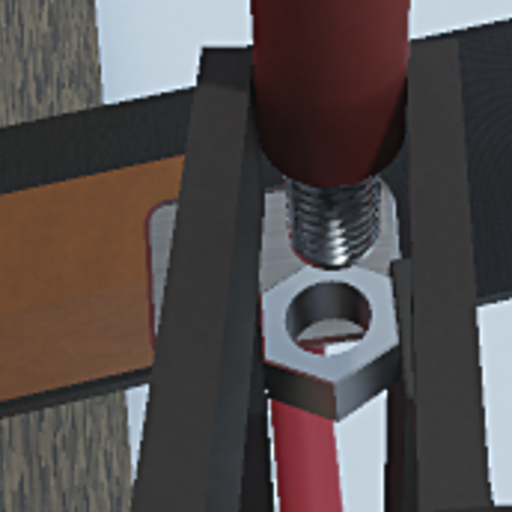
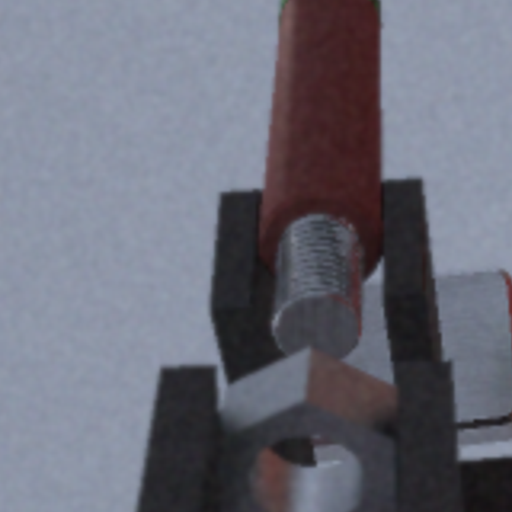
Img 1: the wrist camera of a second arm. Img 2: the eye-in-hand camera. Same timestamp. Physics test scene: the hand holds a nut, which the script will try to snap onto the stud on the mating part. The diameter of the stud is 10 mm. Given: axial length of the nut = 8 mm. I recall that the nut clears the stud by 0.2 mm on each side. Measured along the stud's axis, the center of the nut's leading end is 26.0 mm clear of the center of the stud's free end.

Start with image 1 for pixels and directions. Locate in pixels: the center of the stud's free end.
[334, 234]

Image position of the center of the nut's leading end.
[328, 317]

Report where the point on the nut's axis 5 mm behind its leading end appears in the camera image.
[330, 340]

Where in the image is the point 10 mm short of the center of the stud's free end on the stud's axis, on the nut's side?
[335, 287]

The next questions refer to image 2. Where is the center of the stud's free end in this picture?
[317, 330]

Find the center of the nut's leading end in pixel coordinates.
[313, 424]

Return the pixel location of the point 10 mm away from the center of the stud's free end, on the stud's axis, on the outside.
[315, 383]

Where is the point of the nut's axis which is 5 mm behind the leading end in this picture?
[309, 457]

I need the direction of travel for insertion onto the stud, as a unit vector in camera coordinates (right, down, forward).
[-0.10, -0.51, 0.85]

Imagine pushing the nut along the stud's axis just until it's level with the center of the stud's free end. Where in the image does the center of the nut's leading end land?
[319, 278]

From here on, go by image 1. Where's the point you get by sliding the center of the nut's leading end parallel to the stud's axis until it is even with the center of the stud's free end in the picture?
[325, 184]

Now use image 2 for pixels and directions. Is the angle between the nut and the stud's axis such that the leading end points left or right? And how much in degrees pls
right, 2°

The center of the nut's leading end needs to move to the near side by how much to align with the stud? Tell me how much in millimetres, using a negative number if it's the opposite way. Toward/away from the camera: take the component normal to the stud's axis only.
-7

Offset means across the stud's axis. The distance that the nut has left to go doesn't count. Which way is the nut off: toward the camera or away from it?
Toward the camera, 7 mm.

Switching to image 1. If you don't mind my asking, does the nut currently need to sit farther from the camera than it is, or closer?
closer

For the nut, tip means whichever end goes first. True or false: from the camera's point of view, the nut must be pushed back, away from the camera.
False
